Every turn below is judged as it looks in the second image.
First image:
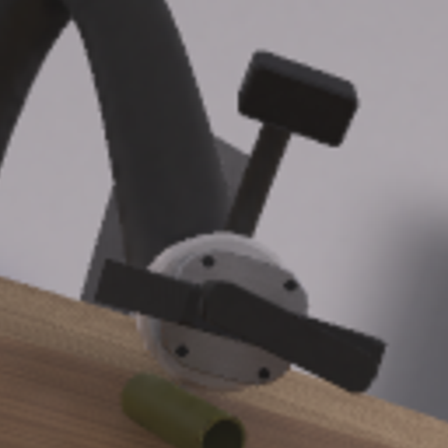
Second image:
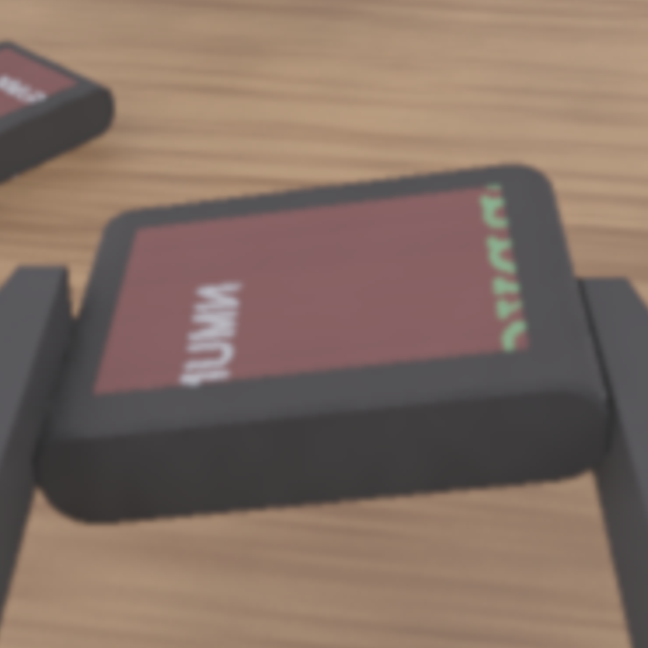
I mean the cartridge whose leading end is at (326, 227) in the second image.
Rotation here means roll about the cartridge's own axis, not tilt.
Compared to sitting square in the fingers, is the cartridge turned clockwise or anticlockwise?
Anticlockwise
